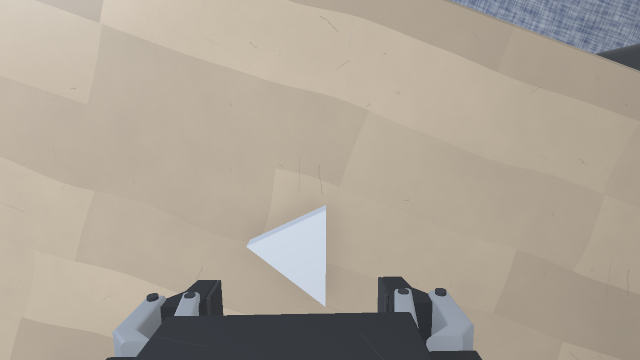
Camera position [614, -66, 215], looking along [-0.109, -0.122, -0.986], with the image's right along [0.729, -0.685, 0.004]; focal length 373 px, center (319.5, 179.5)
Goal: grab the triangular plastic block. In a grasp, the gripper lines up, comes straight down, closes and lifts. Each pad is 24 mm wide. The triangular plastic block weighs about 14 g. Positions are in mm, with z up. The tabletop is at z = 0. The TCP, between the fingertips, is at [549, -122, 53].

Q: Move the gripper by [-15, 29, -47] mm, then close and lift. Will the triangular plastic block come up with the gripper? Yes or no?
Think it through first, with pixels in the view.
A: Open fingertips: [190, 247] and [313, 245]
Their height above the table: 7 mm
Way in: a finger hits the triangular plastic block at [315, 228].
Answer: No

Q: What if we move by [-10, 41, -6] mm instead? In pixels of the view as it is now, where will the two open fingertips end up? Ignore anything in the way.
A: [148, 251] and [301, 248]

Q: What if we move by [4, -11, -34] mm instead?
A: [258, 282] and [387, 280]
